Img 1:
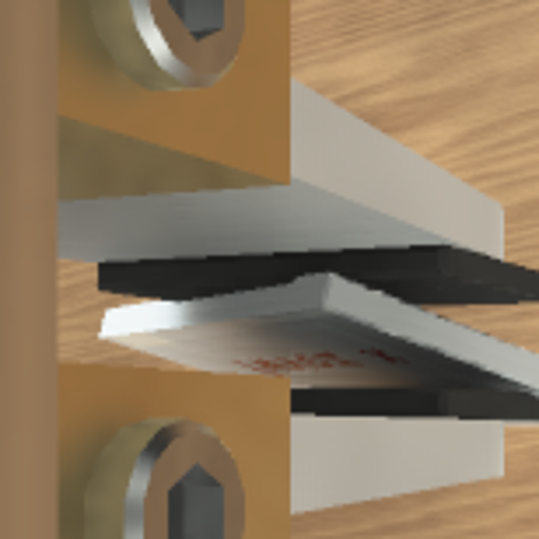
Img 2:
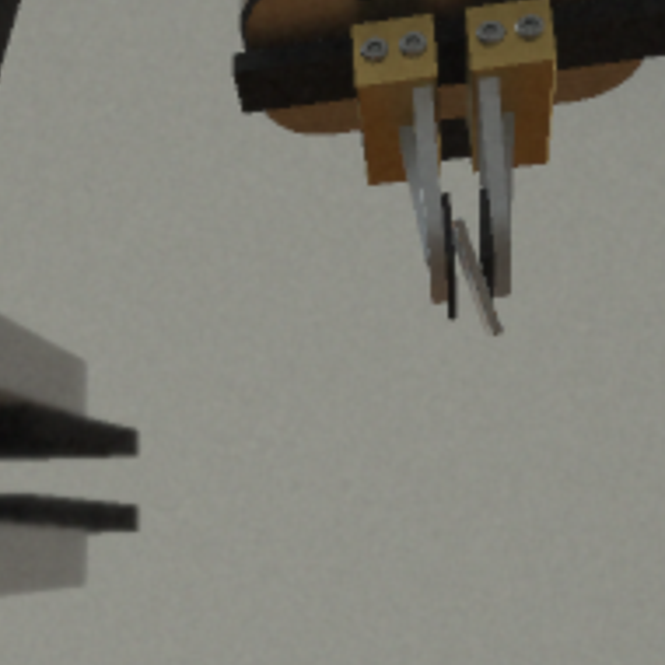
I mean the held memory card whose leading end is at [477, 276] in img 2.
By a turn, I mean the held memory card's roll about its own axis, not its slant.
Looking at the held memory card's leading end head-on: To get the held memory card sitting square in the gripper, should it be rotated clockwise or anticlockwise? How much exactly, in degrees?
clockwise, 15°
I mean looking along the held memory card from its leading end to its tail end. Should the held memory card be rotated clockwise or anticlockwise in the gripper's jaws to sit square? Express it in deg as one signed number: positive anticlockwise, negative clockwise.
-15
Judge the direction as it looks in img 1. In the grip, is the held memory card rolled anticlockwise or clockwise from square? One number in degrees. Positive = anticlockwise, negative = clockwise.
-15
